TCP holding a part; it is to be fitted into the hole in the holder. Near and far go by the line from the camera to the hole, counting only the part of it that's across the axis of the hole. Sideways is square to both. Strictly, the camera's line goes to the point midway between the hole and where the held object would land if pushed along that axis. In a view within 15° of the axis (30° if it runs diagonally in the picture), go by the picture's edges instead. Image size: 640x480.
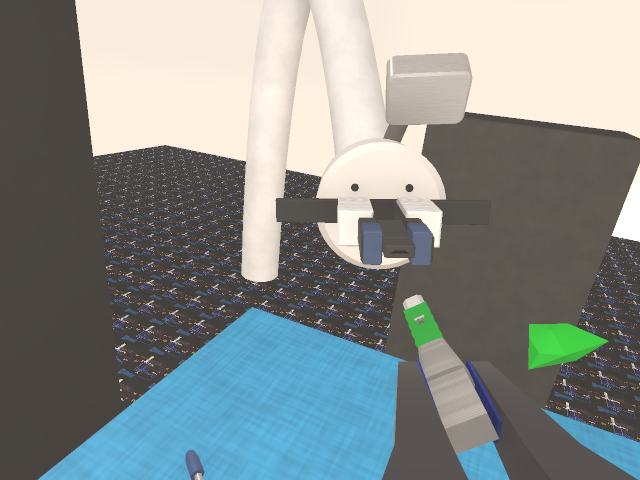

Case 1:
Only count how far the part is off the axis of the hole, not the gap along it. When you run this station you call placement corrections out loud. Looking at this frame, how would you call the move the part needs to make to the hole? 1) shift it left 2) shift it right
2
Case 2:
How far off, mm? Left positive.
3 mm
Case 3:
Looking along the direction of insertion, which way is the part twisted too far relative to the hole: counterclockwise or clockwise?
counterclockwise
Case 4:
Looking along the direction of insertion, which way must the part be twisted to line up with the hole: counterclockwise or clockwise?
clockwise
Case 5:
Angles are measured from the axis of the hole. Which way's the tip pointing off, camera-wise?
Toward the camera.
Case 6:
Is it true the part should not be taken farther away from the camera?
Yes
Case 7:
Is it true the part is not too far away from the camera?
No
